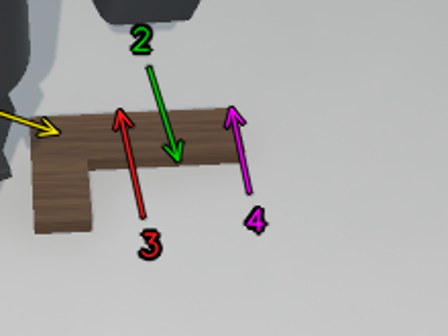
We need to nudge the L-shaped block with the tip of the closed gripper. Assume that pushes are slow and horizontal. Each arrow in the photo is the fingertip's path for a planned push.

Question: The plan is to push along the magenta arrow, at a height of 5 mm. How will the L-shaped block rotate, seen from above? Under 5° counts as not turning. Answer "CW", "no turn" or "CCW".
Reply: CCW
